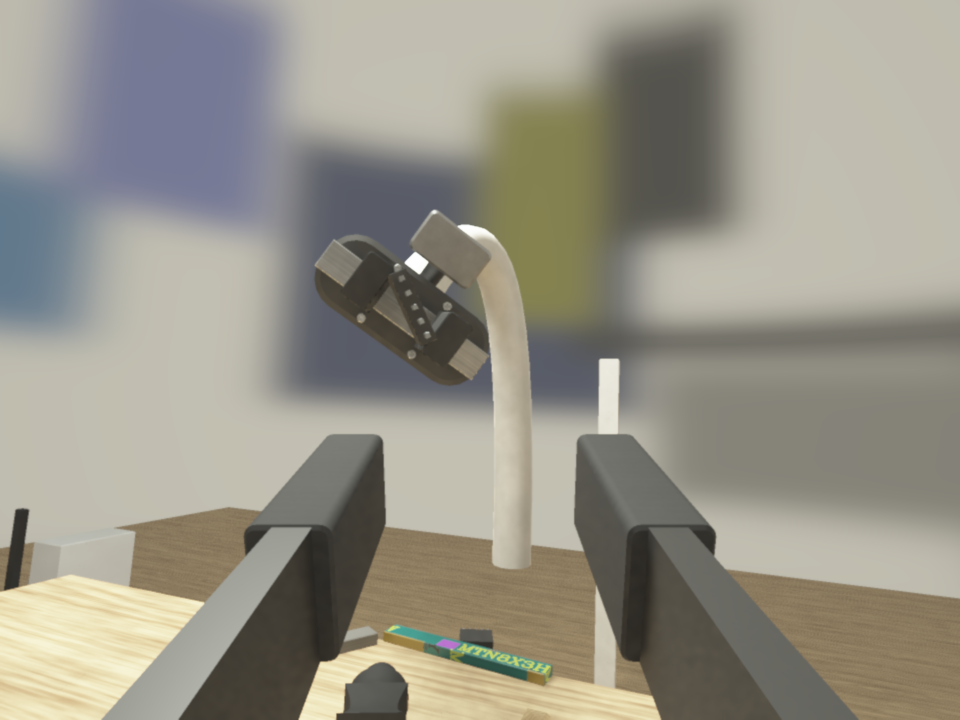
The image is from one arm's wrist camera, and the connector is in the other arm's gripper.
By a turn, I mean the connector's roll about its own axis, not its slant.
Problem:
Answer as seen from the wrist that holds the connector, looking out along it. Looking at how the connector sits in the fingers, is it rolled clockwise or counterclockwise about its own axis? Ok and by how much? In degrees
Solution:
counterclockwise, 29°
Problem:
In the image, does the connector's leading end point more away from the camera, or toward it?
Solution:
toward
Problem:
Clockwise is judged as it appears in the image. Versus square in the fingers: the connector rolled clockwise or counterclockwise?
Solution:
clockwise
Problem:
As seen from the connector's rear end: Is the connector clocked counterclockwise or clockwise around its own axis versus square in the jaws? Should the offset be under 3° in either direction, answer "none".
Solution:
counterclockwise
